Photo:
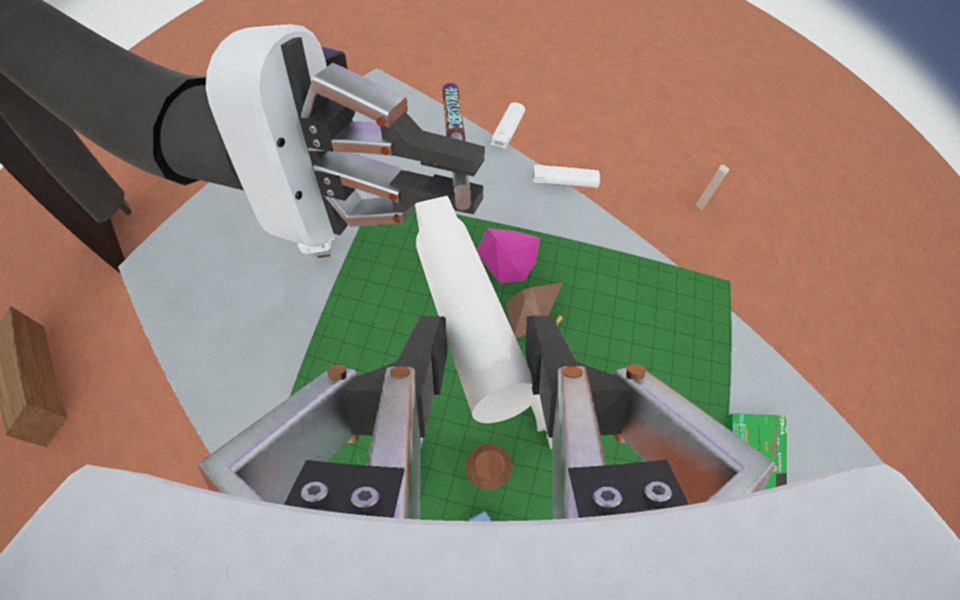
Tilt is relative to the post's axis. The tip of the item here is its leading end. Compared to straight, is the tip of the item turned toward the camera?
No

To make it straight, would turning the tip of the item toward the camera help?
Yes

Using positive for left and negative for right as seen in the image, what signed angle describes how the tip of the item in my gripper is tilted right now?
12°

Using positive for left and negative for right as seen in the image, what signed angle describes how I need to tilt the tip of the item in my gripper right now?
-12°

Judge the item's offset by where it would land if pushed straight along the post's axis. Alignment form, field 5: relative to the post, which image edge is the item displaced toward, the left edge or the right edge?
Left edge

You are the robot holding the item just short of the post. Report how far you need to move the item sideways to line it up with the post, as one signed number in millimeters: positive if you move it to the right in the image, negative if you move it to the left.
+12.6 mm
